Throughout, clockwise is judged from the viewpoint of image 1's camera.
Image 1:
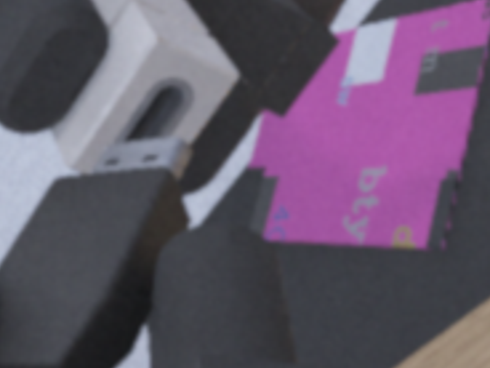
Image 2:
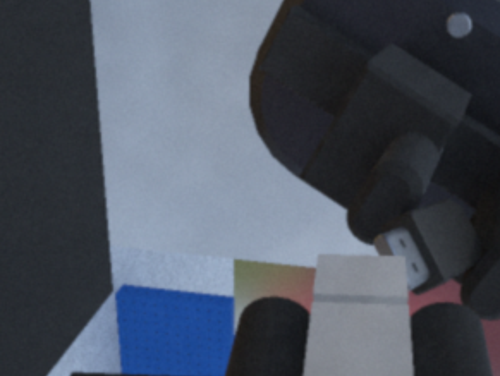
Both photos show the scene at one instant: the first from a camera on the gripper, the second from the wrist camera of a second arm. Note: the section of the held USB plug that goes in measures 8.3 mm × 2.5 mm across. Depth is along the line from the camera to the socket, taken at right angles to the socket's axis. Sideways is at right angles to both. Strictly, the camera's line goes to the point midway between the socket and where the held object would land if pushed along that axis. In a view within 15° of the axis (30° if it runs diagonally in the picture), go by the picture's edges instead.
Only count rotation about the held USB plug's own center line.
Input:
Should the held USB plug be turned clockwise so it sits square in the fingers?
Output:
Yes
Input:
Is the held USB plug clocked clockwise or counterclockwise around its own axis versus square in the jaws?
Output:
Counterclockwise
